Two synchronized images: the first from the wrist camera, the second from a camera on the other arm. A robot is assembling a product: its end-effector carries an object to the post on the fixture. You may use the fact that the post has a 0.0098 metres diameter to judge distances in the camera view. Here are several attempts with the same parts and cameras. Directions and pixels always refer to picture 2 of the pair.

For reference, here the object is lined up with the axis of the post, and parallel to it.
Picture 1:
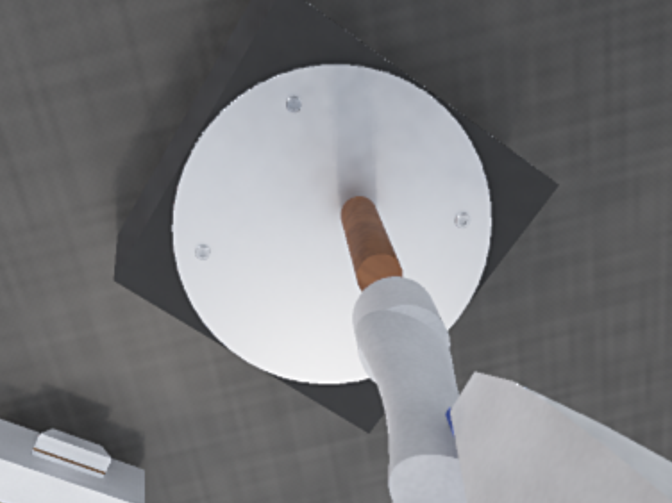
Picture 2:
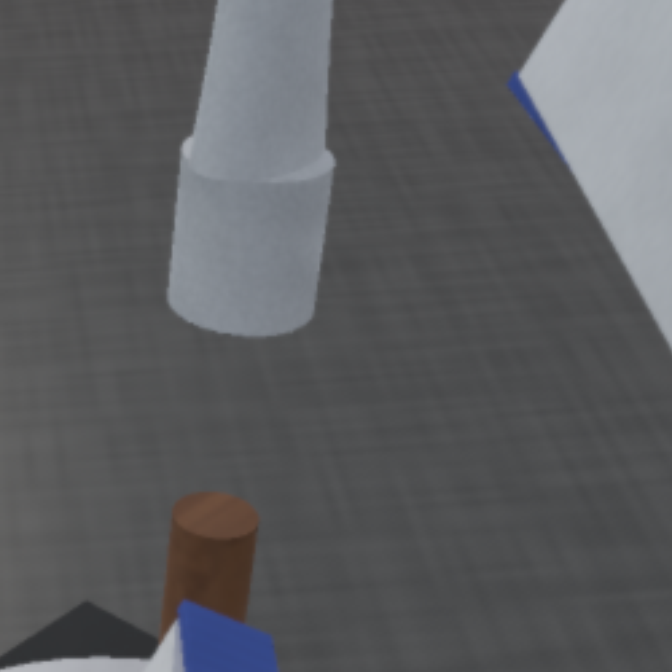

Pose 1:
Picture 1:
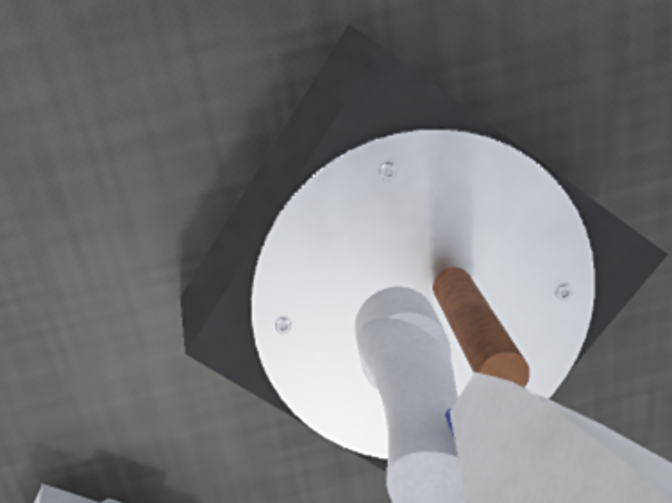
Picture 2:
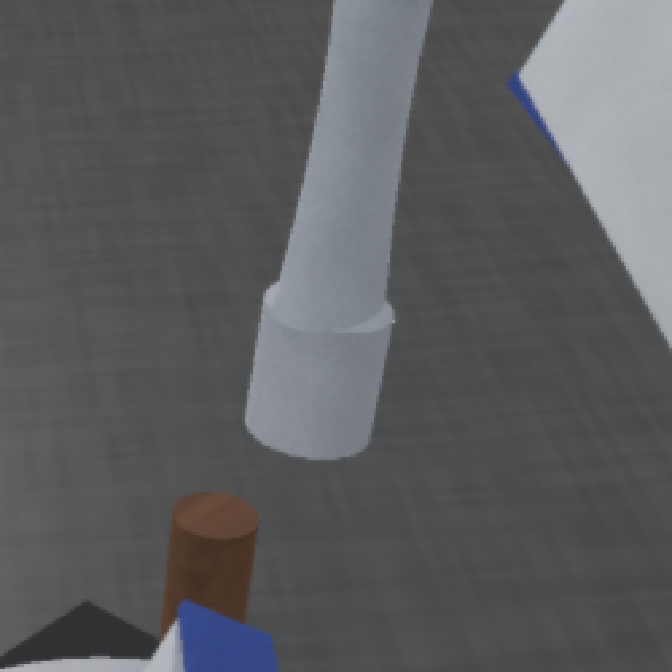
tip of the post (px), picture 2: [215, 514]

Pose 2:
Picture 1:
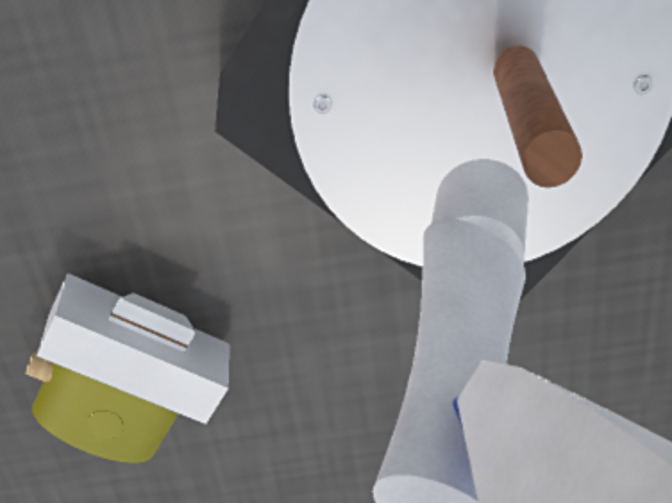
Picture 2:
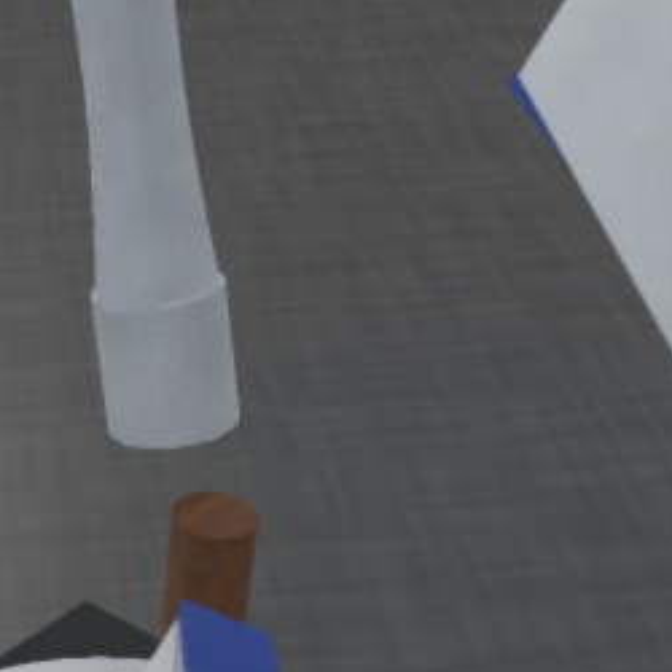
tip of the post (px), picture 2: [215, 514]

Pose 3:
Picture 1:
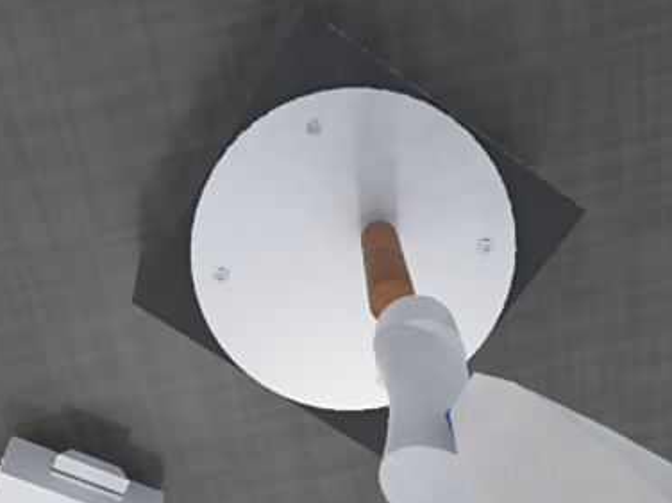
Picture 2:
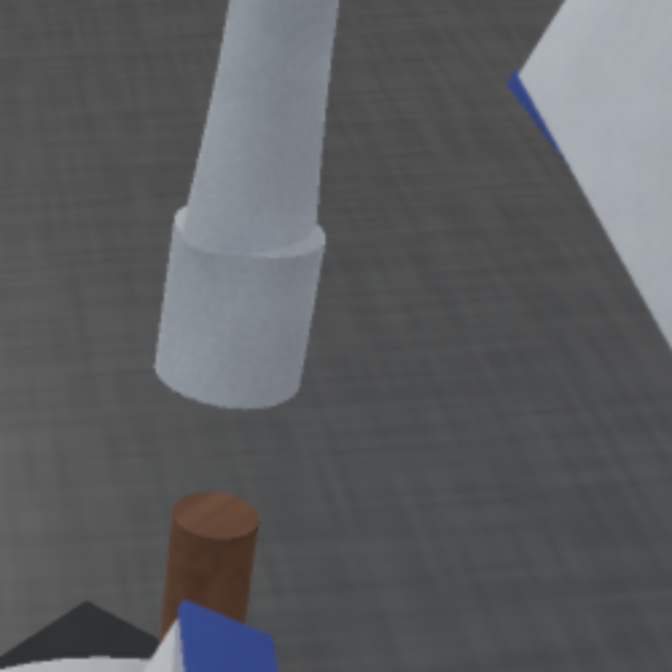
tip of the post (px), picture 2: [215, 514]

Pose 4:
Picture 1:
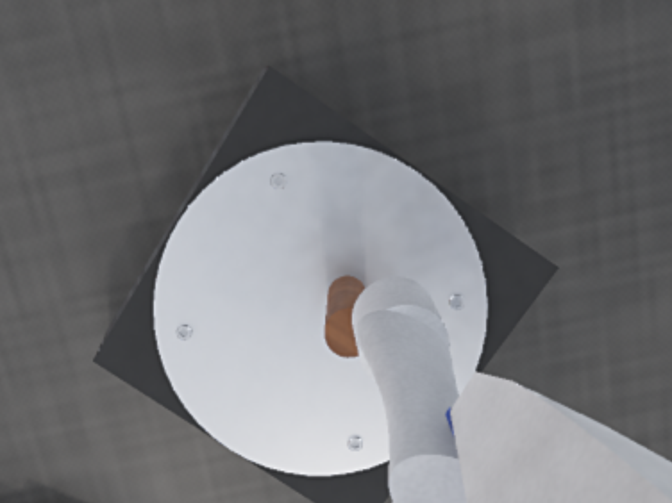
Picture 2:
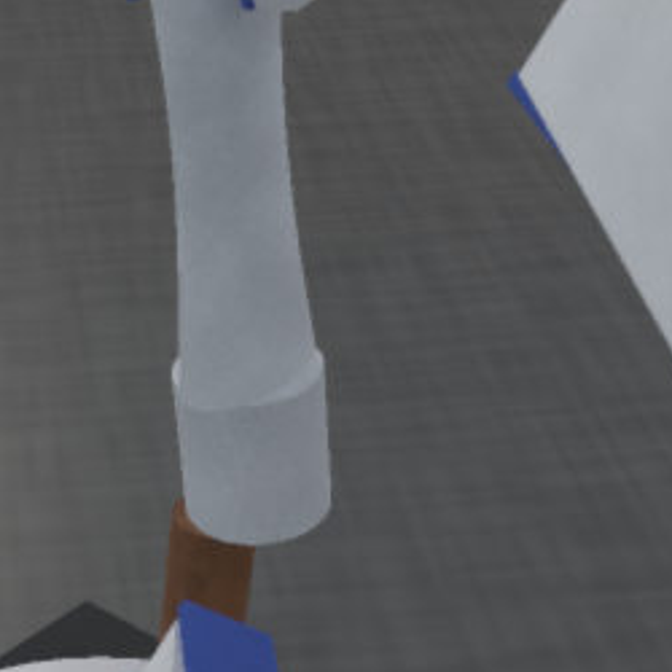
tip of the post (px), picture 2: [215, 514]

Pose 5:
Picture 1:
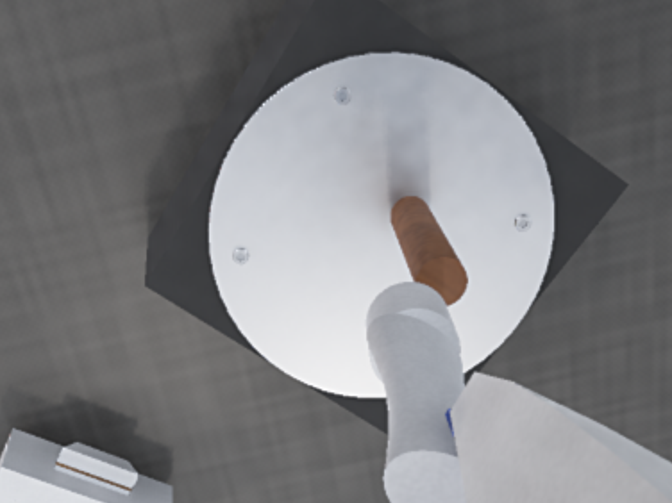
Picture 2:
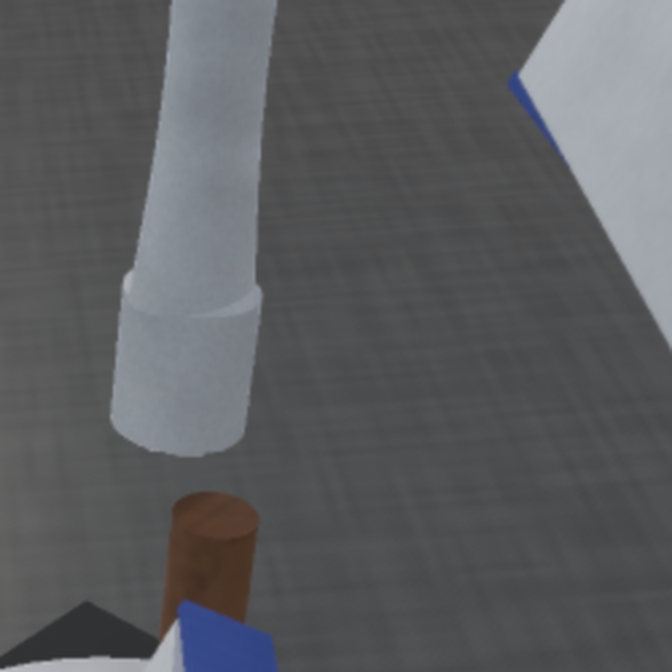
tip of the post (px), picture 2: [215, 514]
